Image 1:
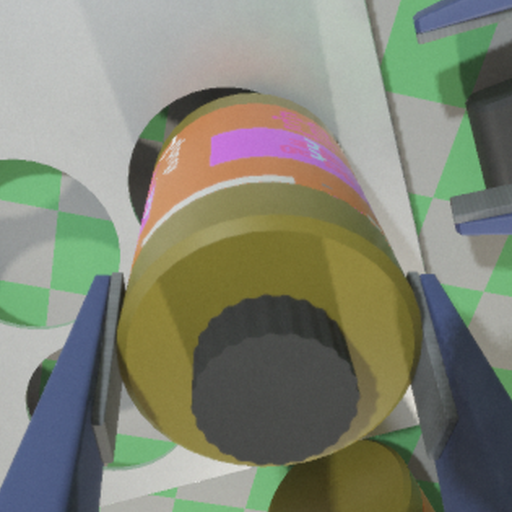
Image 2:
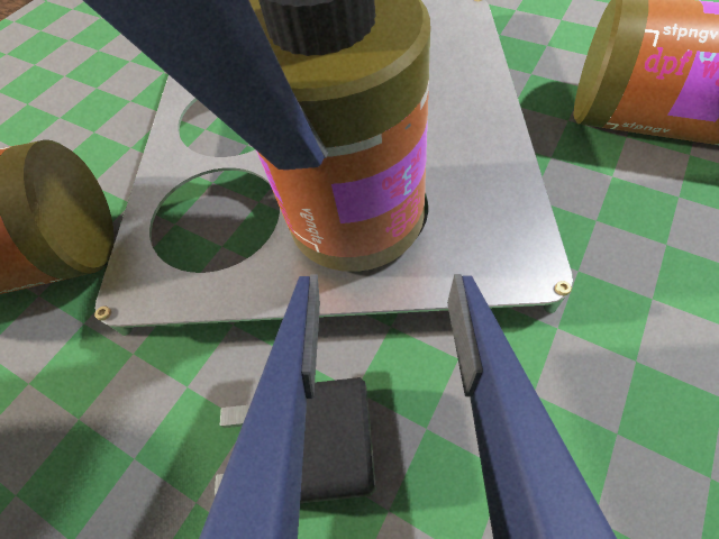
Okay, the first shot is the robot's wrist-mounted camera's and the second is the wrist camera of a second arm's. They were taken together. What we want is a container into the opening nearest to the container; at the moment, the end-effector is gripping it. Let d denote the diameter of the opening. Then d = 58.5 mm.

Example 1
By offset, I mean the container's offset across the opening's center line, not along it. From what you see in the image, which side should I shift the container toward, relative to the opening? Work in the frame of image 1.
The left
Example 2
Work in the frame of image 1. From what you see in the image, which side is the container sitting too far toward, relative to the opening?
The right
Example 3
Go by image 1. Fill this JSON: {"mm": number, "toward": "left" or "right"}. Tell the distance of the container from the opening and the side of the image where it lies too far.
{"mm": 7.1, "toward": "right"}
